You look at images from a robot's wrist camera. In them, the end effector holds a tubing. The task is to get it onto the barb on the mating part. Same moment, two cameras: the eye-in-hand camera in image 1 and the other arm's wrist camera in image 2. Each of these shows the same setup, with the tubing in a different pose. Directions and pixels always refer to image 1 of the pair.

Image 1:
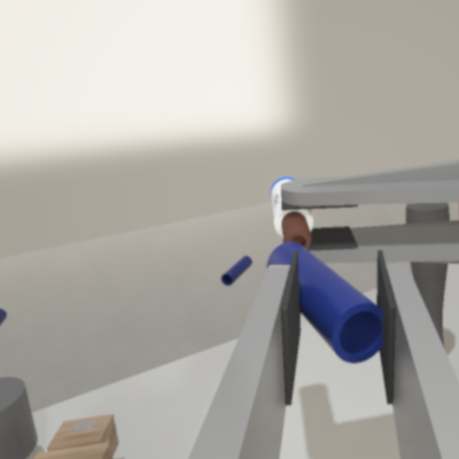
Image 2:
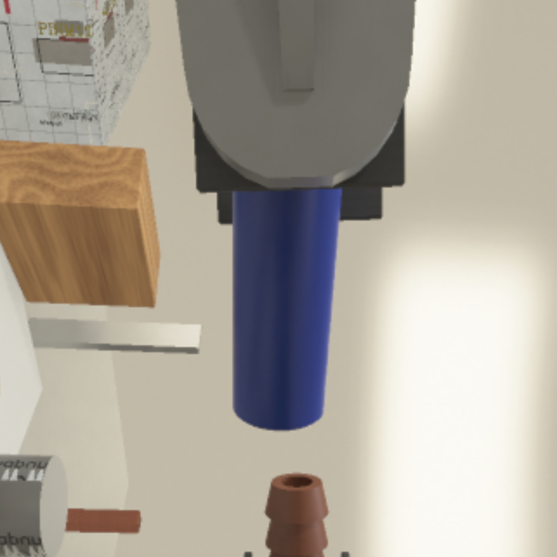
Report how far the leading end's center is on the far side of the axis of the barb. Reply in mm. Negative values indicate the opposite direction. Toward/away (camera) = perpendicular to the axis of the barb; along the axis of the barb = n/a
2.1
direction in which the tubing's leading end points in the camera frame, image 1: [-0.41, -0.18, 0.90]

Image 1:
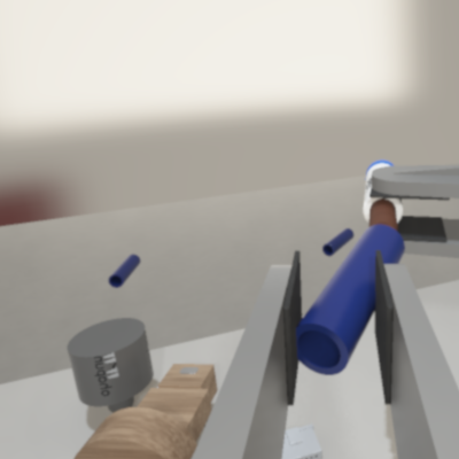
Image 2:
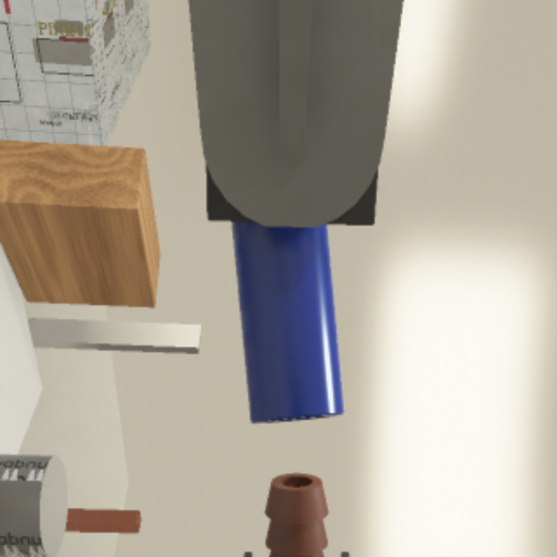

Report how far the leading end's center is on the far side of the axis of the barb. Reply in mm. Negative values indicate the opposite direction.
-0.1
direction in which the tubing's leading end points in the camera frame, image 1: [0.37, -0.38, 0.85]

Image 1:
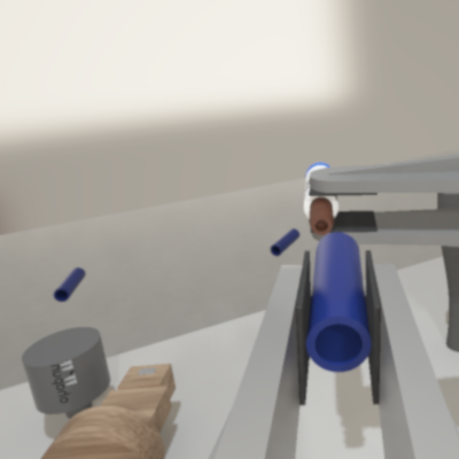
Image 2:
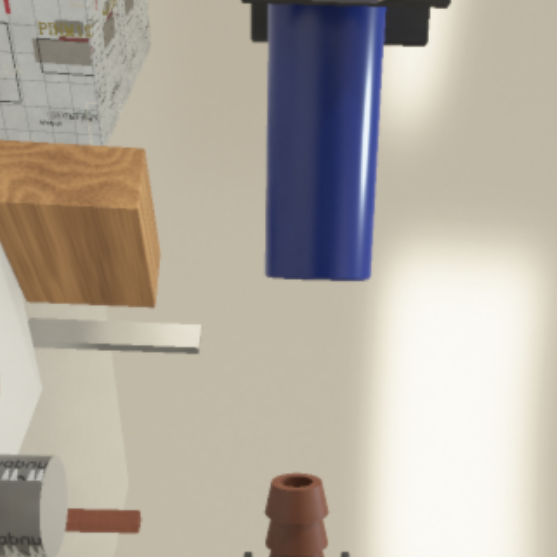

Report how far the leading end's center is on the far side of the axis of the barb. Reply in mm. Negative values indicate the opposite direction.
-2.6
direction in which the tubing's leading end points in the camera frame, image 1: [0.00, -0.28, 0.96]

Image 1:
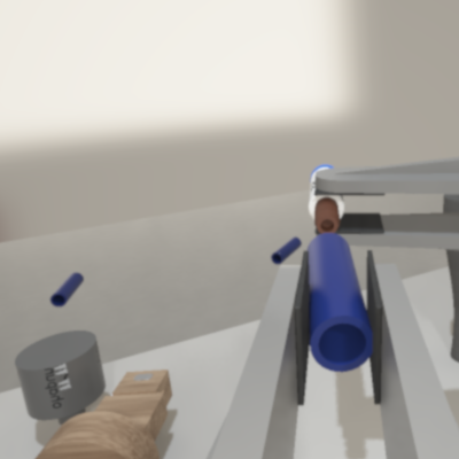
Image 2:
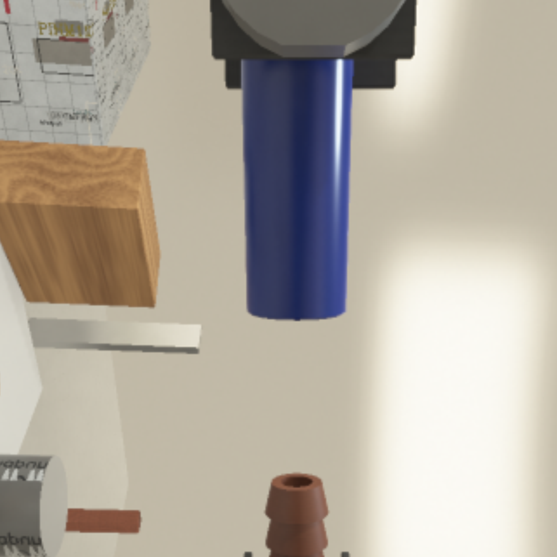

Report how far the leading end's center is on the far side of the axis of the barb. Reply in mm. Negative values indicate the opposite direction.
0.0
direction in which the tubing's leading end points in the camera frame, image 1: [-0.08, -0.28, 0.96]

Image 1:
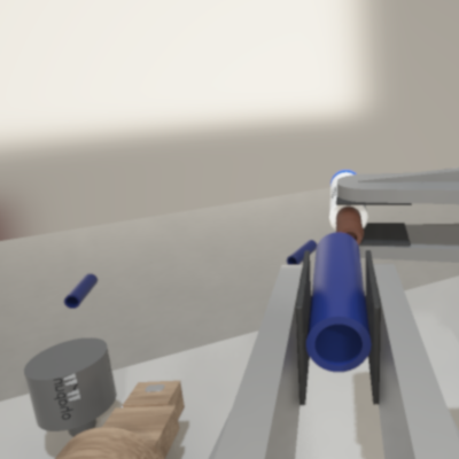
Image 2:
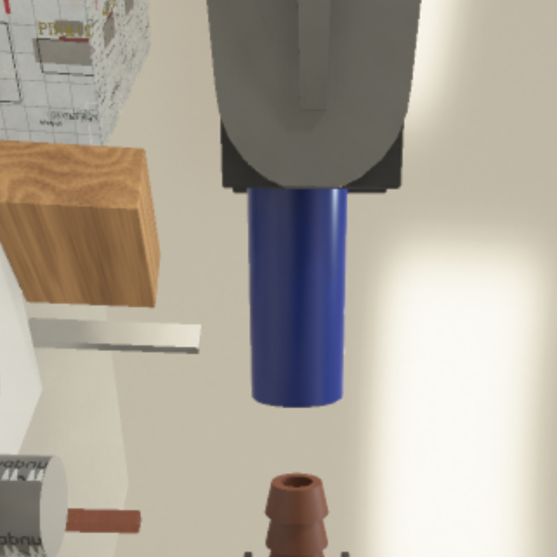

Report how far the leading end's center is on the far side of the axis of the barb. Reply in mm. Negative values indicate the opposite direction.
-0.2
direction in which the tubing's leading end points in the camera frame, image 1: [0.00, -0.28, 0.96]
